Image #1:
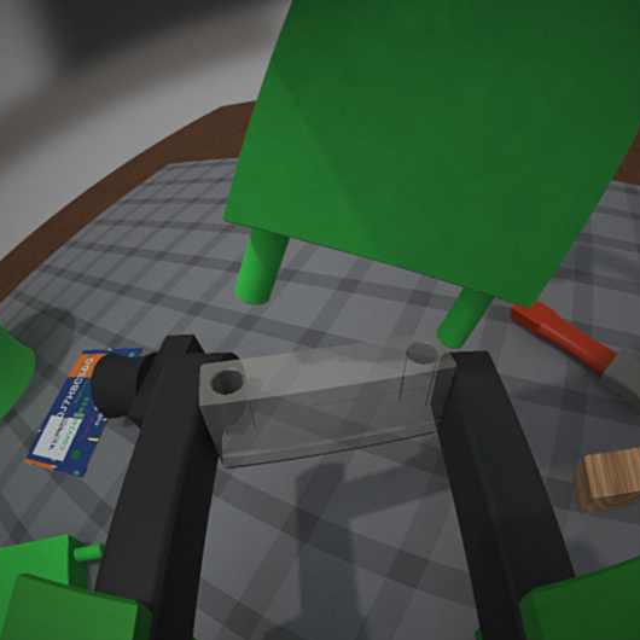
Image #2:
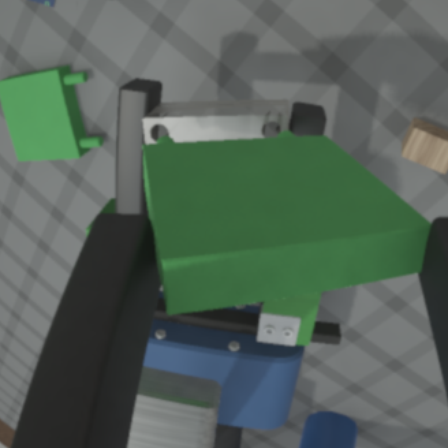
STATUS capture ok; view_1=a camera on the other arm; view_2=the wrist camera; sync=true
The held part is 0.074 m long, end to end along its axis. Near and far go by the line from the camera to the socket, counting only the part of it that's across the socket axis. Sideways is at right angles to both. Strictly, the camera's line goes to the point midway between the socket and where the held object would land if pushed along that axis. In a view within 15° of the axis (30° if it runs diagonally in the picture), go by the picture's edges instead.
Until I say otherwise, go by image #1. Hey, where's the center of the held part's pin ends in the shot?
(358, 320)

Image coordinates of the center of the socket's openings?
(328, 366)

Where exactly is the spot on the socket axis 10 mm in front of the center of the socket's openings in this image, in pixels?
(327, 328)

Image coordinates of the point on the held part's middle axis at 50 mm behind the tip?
(484, 60)

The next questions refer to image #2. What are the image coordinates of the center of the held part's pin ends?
(226, 141)

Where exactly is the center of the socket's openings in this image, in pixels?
(214, 132)

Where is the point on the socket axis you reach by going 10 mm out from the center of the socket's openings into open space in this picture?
(209, 141)

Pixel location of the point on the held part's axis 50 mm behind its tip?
(272, 212)

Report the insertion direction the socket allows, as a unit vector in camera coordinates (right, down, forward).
[-0.05, -0.41, 0.91]

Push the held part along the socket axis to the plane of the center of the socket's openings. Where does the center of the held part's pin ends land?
(230, 131)

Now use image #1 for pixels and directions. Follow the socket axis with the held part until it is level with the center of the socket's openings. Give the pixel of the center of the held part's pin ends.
(356, 361)

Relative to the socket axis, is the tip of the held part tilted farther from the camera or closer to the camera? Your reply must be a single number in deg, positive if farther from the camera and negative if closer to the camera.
-3

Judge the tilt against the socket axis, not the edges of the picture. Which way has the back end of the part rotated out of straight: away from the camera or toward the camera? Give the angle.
Away from the camera, 3°

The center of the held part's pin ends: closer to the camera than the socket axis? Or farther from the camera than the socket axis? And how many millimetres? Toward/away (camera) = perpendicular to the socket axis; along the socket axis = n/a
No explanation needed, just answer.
Farther, 1.6 mm

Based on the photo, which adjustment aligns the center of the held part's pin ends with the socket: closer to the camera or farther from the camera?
Closer

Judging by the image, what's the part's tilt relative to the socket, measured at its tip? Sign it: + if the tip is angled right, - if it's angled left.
-20°

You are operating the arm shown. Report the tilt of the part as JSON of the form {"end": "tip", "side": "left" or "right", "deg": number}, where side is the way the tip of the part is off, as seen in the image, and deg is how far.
{"end": "tip", "side": "left", "deg": 20}

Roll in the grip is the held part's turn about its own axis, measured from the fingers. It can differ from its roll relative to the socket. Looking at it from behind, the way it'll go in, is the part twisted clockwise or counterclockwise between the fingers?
clockwise

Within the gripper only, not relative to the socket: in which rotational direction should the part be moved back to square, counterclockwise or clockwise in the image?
Counterclockwise

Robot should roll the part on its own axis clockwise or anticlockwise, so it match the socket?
anticlockwise

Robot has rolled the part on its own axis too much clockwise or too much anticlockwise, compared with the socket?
clockwise

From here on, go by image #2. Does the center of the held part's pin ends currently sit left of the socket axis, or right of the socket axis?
Right
